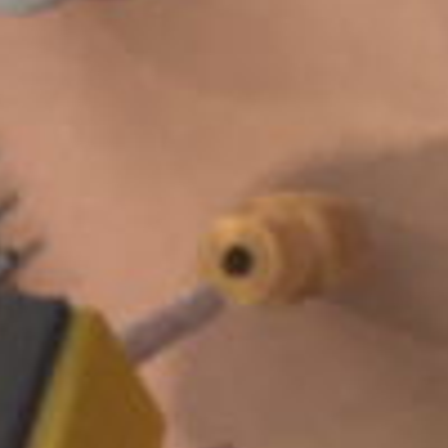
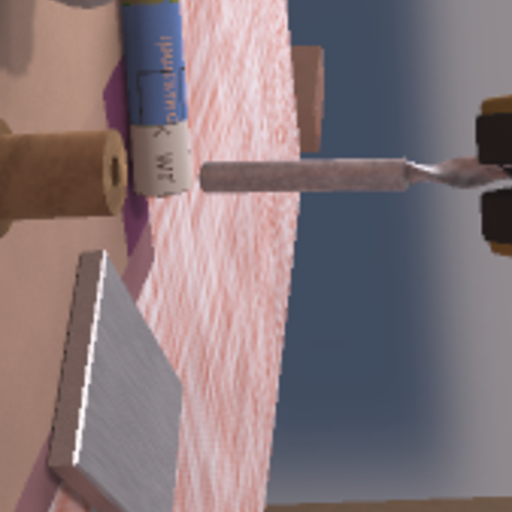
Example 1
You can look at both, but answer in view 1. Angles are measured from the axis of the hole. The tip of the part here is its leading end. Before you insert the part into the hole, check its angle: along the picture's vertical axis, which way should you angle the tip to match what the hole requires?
Down

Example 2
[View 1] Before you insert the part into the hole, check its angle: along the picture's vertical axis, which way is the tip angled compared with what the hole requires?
Up

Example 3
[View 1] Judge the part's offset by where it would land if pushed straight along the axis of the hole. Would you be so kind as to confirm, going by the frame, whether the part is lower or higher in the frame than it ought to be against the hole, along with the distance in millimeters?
Lower, 3 mm
